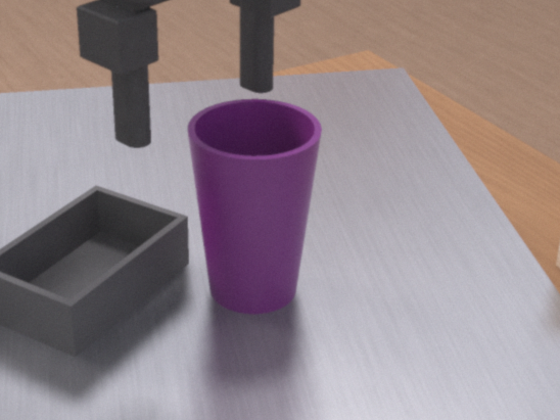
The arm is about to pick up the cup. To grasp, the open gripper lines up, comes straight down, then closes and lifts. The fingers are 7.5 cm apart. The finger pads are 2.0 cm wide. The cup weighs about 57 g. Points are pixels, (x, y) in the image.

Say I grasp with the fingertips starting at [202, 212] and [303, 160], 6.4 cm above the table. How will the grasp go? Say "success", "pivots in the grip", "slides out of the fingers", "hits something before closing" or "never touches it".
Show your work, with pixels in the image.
Way in: clear.
The fingers overlap it by 3.3 cm from their tips.
Width at the pads: 6.6 cm
Once gripped, the pads press on it head-on.
Weight: about 57 g
Center of mass: [253, 213], 0.1 cm horizontally from the middle of where it's gripped
The pads can hold that.
Answer: success
